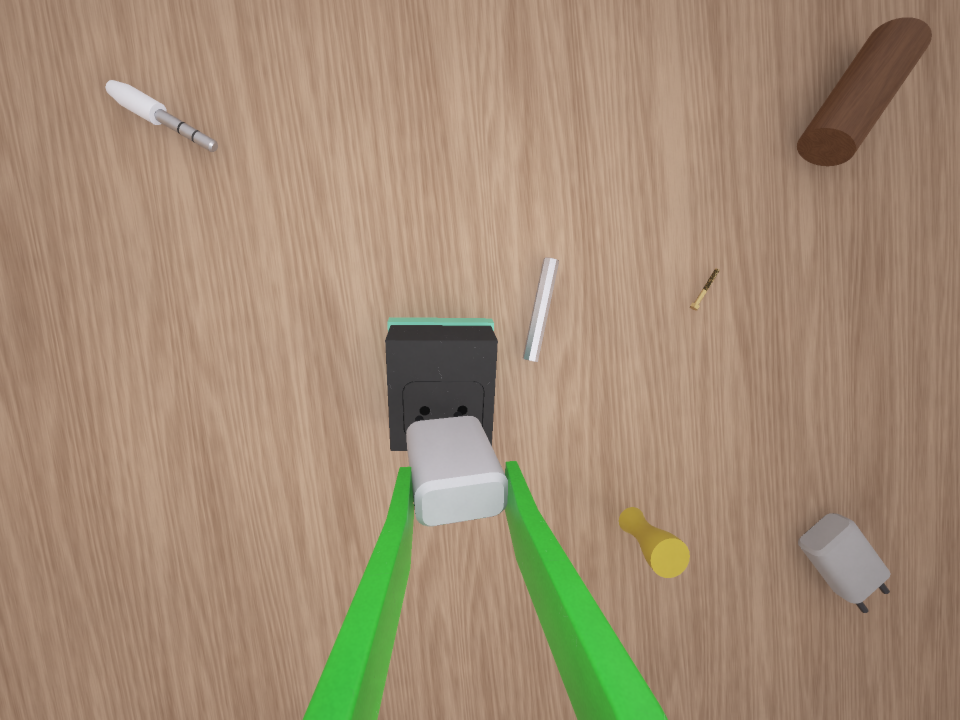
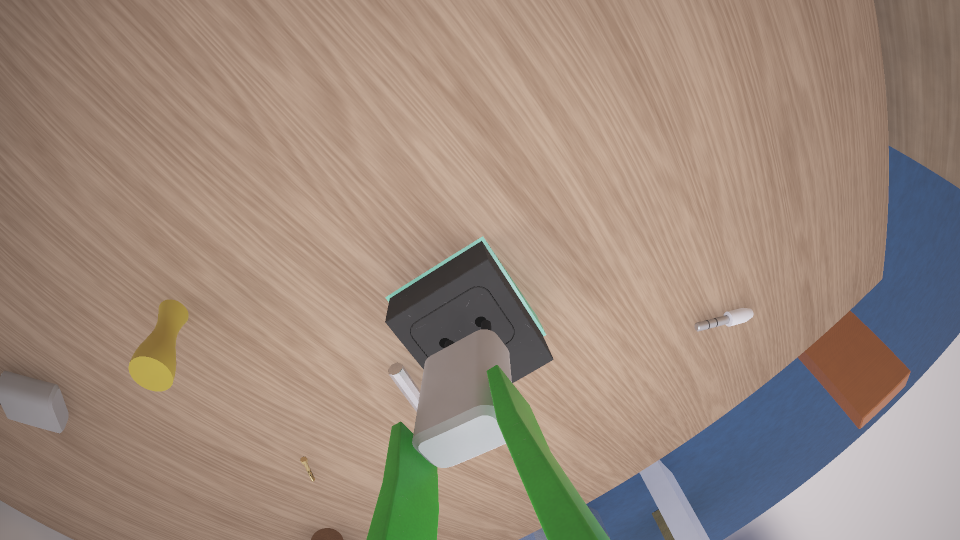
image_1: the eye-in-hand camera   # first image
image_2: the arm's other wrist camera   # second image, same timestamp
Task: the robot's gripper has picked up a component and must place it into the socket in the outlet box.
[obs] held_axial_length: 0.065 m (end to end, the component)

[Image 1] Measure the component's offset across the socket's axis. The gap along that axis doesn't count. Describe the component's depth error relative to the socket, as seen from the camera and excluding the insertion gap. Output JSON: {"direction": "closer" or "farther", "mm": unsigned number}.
{"direction": "farther", "mm": 0.7}
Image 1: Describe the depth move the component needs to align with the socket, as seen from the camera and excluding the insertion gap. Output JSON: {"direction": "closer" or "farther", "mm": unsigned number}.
{"direction": "closer", "mm": 0.7}
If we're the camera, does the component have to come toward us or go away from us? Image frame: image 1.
toward us
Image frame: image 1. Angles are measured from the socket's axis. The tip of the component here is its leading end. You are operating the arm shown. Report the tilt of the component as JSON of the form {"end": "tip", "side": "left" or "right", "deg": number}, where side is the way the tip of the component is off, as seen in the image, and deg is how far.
{"end": "tip", "side": "left", "deg": 7.3}
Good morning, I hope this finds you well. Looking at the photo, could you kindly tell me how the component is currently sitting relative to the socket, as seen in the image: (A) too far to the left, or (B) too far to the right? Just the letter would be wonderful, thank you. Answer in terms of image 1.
A
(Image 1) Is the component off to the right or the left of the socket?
It's off to the left.
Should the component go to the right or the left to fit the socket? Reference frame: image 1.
It should go to the right.
